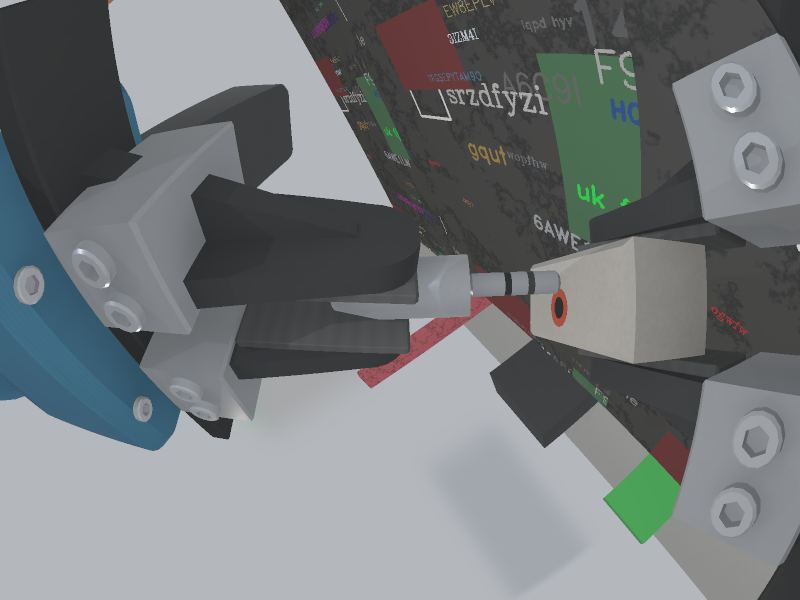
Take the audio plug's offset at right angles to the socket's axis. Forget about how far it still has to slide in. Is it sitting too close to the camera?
Yes
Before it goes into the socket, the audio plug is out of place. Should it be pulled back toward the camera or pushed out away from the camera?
Pushed out
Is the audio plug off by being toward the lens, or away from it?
Toward the lens, 8.0 mm.
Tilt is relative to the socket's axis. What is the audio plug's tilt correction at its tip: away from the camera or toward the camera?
The tip needs 7° away from the camera.
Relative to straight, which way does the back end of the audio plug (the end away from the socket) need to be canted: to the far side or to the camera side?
Camera side
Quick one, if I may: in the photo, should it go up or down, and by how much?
Down, 4.2 mm
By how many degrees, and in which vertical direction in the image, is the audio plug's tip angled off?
2° up
